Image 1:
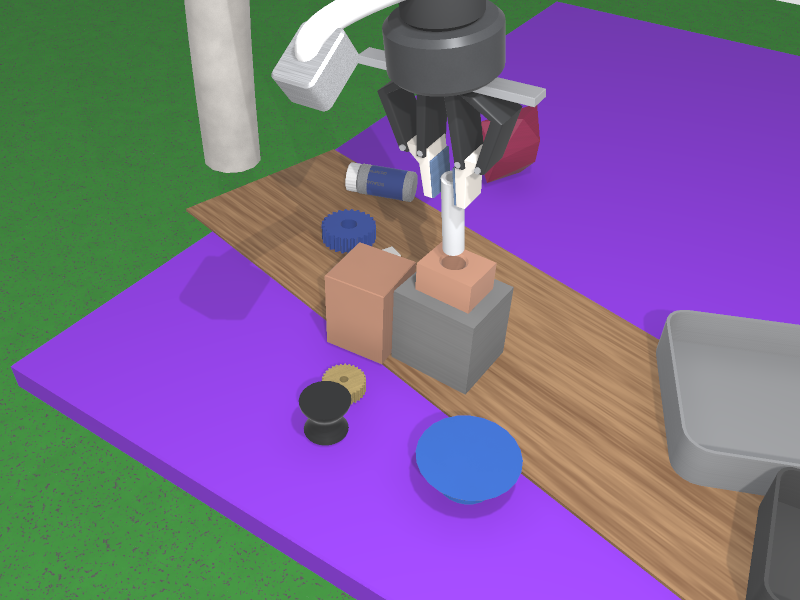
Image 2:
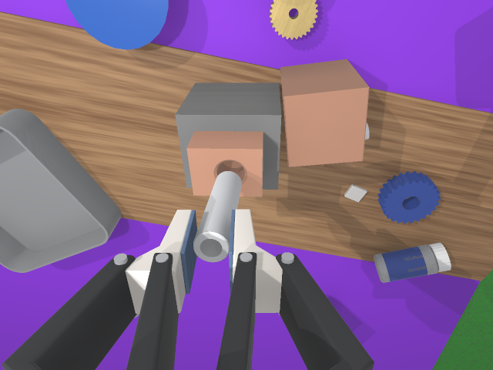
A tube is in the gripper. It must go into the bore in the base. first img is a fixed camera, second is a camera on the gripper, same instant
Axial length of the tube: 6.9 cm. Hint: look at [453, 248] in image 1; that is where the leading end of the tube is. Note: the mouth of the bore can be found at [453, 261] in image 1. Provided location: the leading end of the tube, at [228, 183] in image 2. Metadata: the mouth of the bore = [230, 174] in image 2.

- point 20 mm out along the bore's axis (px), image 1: [455, 240]
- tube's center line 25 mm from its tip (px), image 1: [453, 223]
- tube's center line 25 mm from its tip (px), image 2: [223, 201]
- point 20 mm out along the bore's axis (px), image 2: [227, 191]
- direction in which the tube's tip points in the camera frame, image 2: [0.06, -0.43, 0.90]
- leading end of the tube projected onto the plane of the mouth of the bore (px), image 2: [230, 171]
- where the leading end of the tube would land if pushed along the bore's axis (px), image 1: [452, 262]

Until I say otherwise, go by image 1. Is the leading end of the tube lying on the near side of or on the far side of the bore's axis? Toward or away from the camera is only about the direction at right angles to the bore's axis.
near side

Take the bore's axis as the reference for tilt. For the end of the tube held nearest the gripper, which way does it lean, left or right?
left

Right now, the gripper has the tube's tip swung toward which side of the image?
Right

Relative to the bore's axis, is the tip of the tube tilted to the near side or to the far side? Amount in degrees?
far side, 8.3 deg

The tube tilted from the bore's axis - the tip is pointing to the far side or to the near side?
far side
